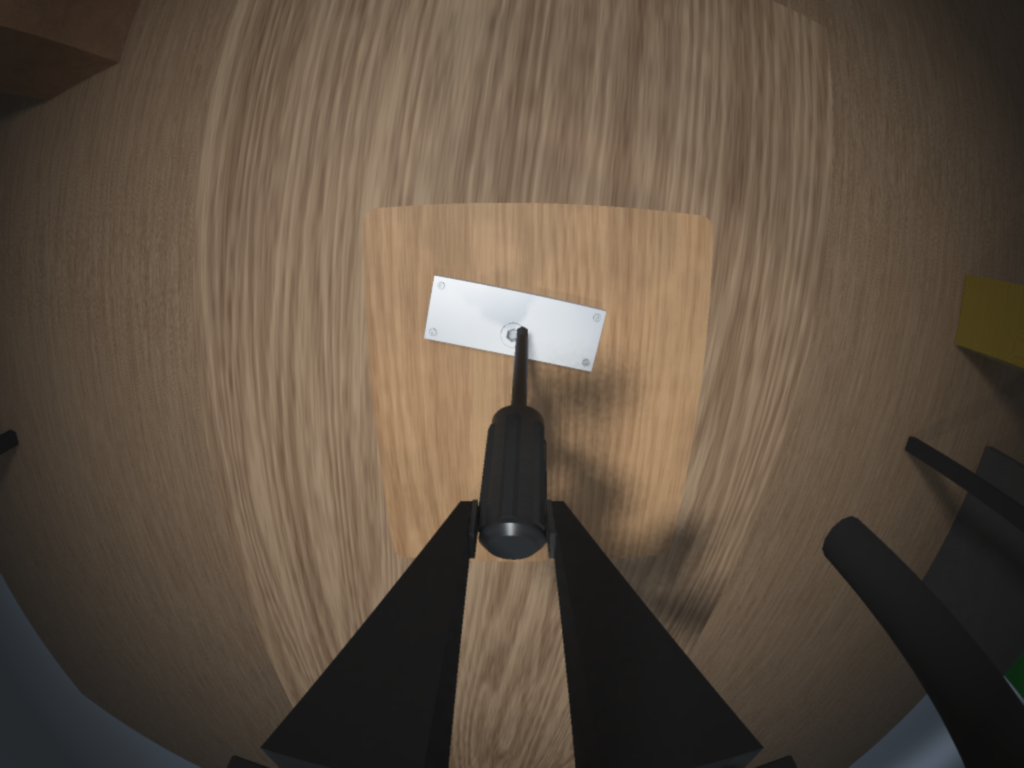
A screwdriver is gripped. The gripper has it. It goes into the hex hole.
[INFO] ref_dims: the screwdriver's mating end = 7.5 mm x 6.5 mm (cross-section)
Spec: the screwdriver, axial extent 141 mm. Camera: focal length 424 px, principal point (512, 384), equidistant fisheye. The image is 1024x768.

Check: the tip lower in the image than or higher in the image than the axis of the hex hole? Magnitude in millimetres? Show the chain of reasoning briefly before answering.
Tip at (522, 331), hex hole at (513, 335)
Gap along the axis ≈ 20.7 mm
Pushed straight in, it lands at (521, 325)
Its miss has a component of 9.8 px up in the image
Scale that way ≈ 1.54 px/mm
Offset = 9.8 / 1.54 = 6.4 mm
=> higher, 6.4 mm

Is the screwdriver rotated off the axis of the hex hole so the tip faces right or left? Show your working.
Tip at (522, 331)
50 mm back along its center line: (520, 383)
If it were straight, that would be at (525, 348)
The difference has a component of 4.6 px left
At about 2.07 px/mm, that's 4.6 / 2.07 = 2.2 mm
Its tail end leans asin(2.2 / 50) = 3° that way, so its tip points right
=> right

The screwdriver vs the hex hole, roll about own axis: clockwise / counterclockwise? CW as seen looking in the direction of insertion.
counterclockwise

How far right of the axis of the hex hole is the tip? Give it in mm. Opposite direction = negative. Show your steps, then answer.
Tip at (522, 331), hex hole at (513, 335)
Gap along the axis ≈ 20.7 mm
Pushed straight in, it lands at (521, 325)
Its miss has a component of 8.7 px right
Scale that way ≈ 1.57 px/mm
Offset = 8.7 / 1.57 = 5.5 mm
=> 5.5

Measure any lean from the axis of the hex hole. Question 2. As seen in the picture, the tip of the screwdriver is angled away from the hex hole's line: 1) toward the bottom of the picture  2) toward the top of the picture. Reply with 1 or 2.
2

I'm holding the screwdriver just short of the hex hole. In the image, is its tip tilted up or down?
Up

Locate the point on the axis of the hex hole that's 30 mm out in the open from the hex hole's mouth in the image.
(513, 344)

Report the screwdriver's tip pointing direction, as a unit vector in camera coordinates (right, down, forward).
[0.05, -0.62, 0.78]

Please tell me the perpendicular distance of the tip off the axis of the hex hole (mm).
8.4 mm
